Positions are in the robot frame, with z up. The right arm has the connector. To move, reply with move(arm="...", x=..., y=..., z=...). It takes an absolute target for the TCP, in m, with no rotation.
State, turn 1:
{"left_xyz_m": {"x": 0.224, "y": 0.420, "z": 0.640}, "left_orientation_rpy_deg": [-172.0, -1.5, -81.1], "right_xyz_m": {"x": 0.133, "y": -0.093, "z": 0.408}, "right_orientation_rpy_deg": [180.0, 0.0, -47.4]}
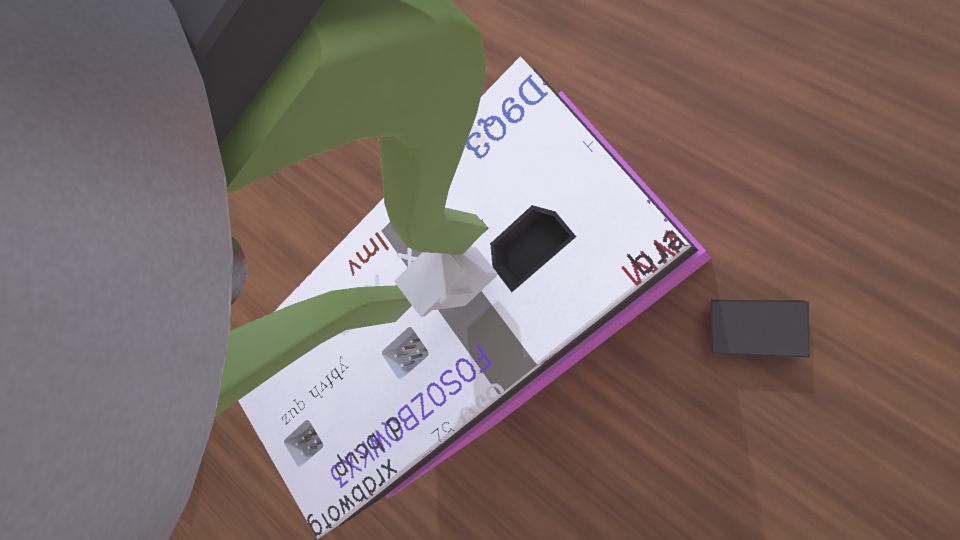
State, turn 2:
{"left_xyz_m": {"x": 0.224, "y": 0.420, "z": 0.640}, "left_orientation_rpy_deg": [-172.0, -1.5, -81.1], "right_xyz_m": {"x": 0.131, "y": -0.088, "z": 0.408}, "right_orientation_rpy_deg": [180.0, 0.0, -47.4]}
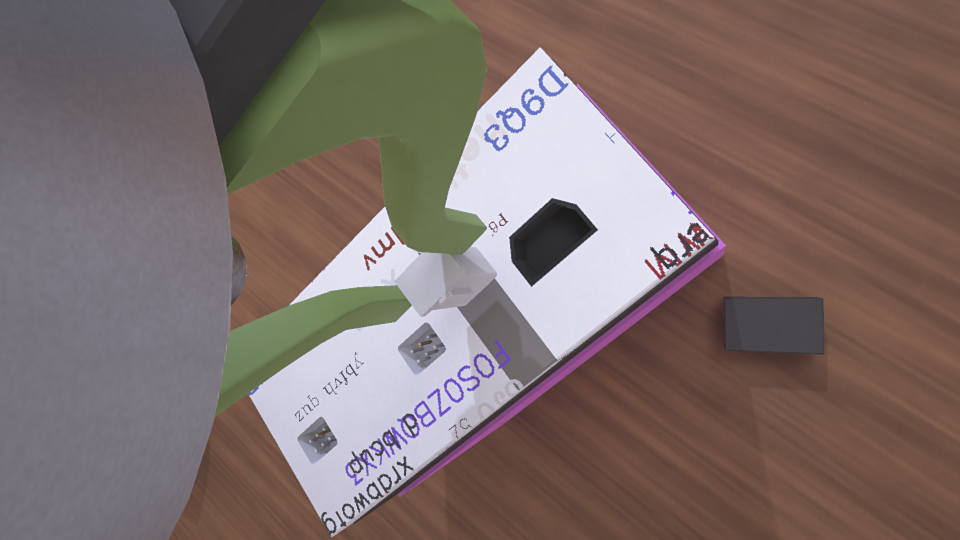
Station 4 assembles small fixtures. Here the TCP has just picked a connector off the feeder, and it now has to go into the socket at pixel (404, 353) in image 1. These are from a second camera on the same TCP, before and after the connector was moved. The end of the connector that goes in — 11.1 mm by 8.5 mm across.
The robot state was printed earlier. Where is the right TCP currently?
{"x": 0.131, "y": -0.088, "z": 0.408}
